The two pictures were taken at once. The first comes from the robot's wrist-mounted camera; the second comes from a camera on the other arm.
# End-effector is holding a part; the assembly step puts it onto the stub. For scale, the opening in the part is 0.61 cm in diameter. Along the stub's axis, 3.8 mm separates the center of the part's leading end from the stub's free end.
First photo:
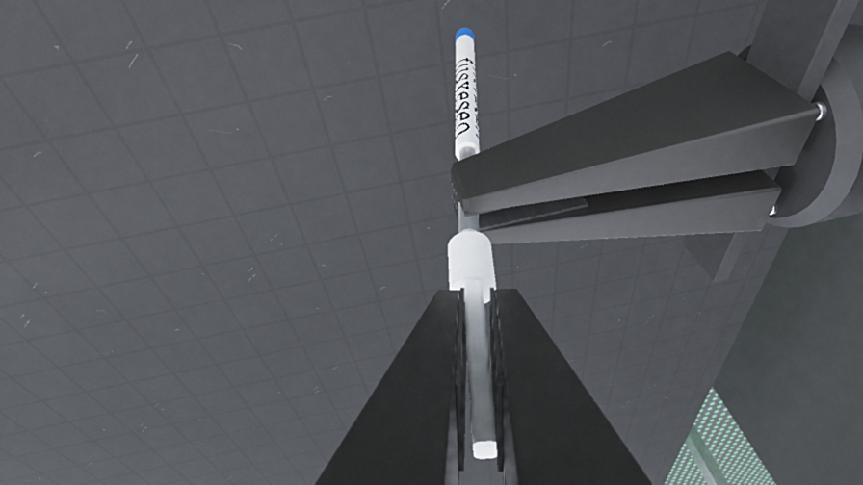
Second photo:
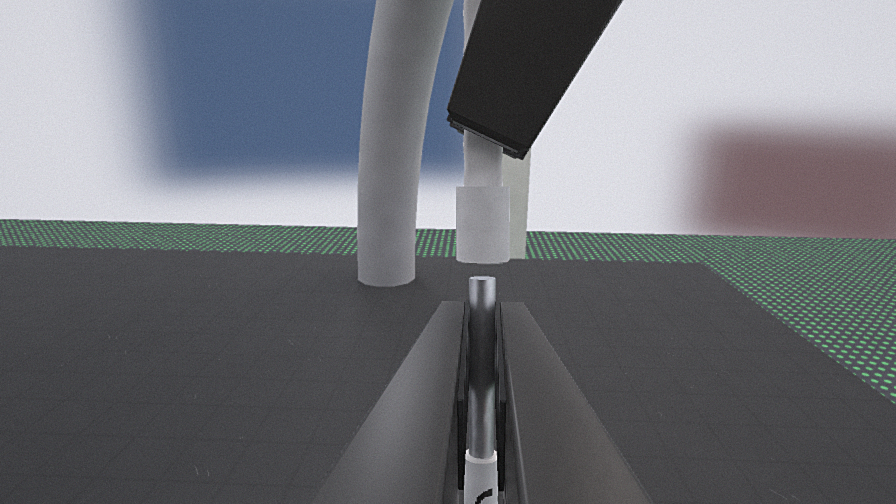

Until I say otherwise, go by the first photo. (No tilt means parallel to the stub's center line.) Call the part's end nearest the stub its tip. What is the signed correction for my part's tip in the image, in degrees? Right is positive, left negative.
2°
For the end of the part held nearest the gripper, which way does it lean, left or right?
right
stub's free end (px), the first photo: [469, 236]
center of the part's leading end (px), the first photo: [469, 245]
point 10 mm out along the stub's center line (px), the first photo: [469, 262]
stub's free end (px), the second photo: [482, 278]
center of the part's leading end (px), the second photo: [482, 260]
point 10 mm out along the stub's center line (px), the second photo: [482, 232]
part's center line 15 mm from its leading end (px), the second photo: [483, 191]
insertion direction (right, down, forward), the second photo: [0.00, 1.00, 0.09]
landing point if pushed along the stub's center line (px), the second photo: [482, 278]
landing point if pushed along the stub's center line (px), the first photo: [469, 236]
